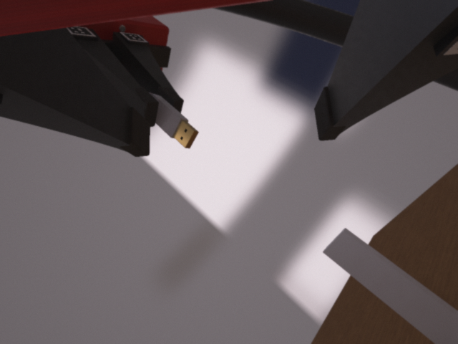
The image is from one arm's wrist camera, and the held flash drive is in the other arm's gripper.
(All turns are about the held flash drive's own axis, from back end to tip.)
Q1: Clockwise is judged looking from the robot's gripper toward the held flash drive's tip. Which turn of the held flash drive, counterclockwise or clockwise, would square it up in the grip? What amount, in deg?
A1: 19 degrees clockwise
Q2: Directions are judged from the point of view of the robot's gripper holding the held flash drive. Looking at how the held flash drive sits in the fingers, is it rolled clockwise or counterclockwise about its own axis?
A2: counterclockwise
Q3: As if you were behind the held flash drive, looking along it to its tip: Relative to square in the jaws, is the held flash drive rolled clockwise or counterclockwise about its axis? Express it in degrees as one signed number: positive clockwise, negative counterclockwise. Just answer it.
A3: -19
